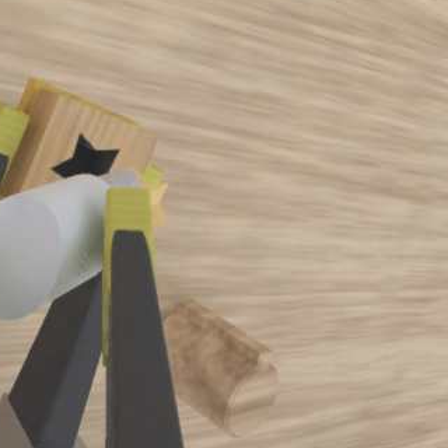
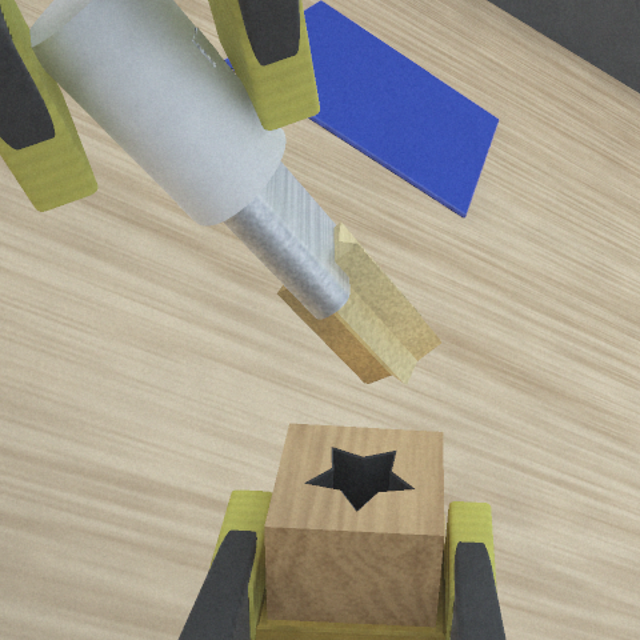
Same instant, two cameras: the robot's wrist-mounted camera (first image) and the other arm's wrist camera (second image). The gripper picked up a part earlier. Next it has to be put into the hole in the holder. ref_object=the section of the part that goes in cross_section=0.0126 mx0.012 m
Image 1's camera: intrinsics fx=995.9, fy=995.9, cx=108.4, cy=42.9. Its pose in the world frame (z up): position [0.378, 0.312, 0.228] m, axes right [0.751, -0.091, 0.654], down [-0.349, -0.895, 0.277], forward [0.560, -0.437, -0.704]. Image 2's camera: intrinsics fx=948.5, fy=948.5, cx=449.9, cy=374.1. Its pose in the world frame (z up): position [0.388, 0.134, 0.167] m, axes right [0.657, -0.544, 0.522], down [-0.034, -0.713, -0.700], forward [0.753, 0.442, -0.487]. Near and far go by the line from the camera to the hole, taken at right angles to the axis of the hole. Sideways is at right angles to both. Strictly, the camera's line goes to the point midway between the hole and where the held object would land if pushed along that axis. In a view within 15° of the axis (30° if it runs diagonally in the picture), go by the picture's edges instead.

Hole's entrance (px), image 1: [88, 170]
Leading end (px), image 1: [143, 199]
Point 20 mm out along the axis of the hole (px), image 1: [118, 187]
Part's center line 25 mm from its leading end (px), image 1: [98, 219]
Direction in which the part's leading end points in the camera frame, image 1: [0.34, 0.01, 0.94]
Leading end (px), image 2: [403, 355]
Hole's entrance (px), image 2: [361, 475]
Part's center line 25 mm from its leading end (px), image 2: [289, 230]
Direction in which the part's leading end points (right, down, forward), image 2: [0.53, 0.60, 0.60]
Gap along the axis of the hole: 21.5 mm
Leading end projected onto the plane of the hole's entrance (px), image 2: [396, 479]
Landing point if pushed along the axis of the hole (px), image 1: [108, 180]
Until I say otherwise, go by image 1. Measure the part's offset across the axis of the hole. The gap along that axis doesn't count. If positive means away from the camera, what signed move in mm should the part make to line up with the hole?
-5.3 mm
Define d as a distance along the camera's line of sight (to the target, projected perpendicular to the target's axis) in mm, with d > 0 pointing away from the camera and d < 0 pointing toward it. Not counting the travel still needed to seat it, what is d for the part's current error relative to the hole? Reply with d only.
5.3
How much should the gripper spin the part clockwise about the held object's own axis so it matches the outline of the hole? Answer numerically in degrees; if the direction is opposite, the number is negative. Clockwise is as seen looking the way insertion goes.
+3.1
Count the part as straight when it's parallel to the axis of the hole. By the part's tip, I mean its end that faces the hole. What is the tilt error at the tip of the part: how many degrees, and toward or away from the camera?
36.0° away from the camera
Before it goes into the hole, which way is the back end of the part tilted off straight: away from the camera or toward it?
The back end is tilted 36.0° toward the camera.
